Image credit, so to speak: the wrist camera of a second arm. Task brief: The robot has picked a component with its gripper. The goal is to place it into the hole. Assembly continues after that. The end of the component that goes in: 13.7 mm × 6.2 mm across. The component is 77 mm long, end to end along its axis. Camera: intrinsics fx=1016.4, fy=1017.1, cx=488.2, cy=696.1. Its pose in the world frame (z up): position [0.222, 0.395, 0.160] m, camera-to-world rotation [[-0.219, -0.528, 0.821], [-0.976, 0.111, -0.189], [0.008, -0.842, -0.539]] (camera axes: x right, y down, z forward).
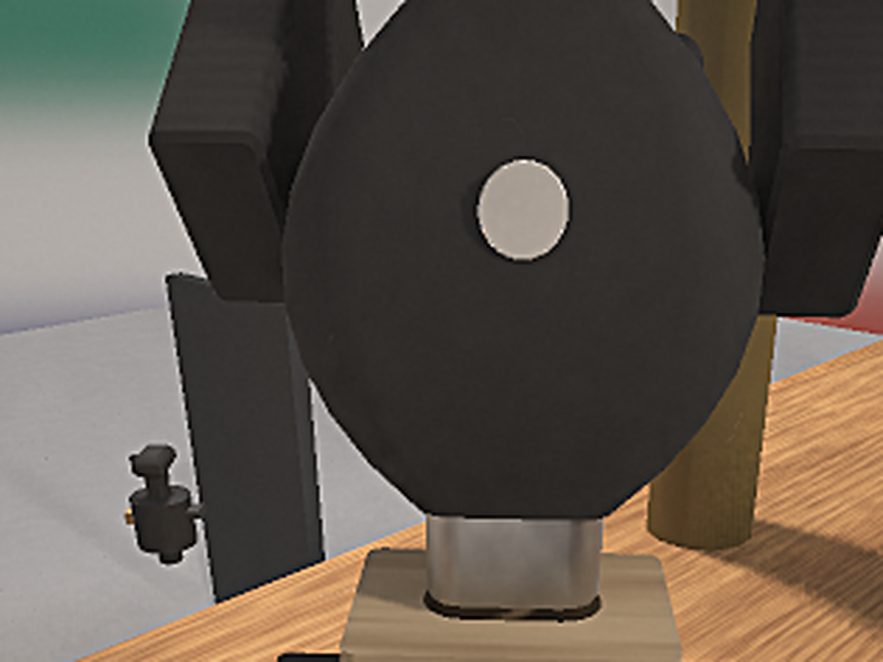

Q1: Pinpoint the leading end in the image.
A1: (512, 594)
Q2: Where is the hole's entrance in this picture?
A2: (512, 599)
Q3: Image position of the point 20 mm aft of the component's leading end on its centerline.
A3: (519, 328)
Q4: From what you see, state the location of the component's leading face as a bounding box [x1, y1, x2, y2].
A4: [431, 579, 593, 609]
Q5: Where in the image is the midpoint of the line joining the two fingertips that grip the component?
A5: (518, 234)
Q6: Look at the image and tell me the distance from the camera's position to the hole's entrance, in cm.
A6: 8.2 cm
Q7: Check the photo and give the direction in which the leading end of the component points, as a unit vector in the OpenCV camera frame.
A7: [-0.02, 0.89, 0.46]
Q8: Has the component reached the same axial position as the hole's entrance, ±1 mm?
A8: yes
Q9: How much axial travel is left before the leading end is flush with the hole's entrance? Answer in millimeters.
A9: 0.6 mm
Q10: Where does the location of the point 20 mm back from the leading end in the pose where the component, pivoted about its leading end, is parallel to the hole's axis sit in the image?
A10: (519, 335)
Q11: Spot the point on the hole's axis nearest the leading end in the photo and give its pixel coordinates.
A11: (512, 593)
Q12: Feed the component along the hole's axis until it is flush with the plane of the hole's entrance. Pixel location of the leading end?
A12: (512, 600)
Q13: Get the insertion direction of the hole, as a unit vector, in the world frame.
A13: [0.02, 0.00, -1.00]
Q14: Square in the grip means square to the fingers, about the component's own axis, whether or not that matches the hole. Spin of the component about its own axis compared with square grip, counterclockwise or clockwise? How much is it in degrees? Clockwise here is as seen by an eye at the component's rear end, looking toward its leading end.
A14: counterclockwise, 6°
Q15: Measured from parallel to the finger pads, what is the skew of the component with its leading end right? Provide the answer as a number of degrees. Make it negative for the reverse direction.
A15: 0
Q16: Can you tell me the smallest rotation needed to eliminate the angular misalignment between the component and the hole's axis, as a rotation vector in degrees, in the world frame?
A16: [-2, -6, 0]
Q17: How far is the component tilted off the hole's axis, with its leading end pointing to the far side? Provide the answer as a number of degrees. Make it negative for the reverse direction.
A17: -7
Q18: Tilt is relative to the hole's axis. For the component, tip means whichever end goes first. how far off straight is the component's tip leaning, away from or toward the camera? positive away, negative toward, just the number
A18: -7°
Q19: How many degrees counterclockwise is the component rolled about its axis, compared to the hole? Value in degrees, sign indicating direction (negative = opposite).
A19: 0
